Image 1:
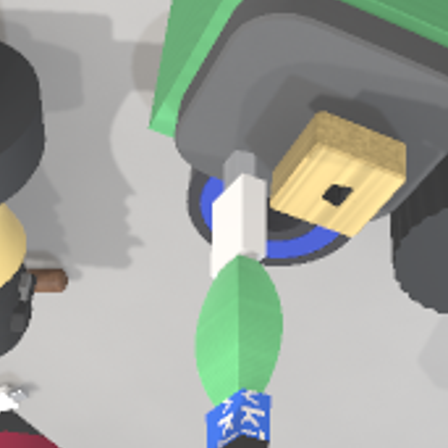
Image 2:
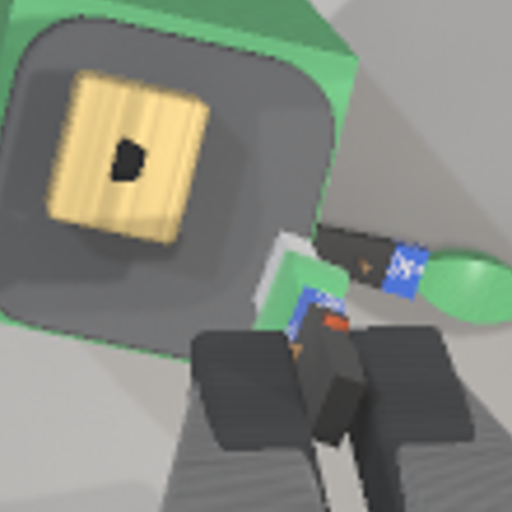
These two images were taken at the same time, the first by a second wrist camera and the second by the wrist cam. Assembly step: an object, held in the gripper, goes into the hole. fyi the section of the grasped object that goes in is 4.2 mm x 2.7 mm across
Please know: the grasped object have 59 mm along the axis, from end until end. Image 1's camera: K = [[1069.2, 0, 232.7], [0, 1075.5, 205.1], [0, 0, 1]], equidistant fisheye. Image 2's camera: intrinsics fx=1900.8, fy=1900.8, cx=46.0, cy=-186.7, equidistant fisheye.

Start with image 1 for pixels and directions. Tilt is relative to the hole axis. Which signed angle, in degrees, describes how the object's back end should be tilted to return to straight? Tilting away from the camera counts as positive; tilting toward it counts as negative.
-3°

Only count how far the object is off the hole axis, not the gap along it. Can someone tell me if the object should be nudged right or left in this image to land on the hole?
It should be nudged right.

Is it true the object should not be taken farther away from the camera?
No

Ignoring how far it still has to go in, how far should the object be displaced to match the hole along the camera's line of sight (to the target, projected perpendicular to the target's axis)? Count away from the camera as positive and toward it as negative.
+11.9 mm

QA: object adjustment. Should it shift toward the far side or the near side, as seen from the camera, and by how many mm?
Far side, 11.9 mm

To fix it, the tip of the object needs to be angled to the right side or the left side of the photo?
It needs to be angled to the right side.

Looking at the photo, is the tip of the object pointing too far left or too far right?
It's pointing too far left.
